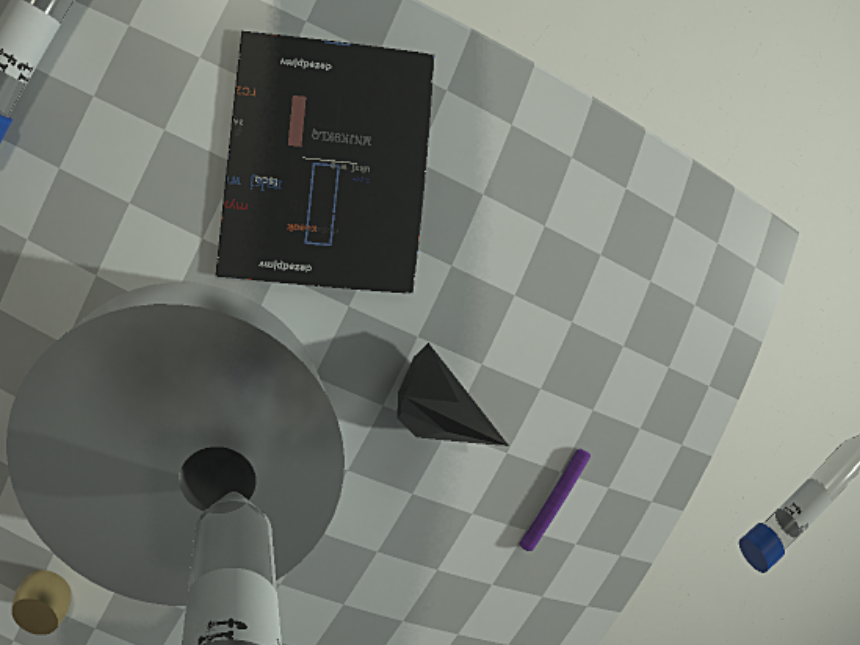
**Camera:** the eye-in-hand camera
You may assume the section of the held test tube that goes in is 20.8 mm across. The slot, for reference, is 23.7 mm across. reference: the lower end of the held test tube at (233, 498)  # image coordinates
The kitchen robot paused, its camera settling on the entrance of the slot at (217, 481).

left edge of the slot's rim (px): (179, 478)
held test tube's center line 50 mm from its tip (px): (232, 601)
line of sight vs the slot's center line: 25°
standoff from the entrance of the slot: 7 mm
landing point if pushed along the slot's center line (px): (234, 488)
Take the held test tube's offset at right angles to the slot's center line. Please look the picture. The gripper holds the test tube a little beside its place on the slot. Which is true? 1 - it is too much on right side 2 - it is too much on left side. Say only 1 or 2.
1
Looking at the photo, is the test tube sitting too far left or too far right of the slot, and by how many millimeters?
Too far right, 5 mm
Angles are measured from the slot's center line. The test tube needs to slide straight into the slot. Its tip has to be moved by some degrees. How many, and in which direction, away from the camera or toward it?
4 degrees, away from the camera.
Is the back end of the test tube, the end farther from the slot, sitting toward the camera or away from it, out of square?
Away from it
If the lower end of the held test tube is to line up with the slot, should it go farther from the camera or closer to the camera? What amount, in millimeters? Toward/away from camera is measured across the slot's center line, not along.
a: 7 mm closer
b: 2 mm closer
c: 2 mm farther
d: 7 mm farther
b
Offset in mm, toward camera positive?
-2 mm
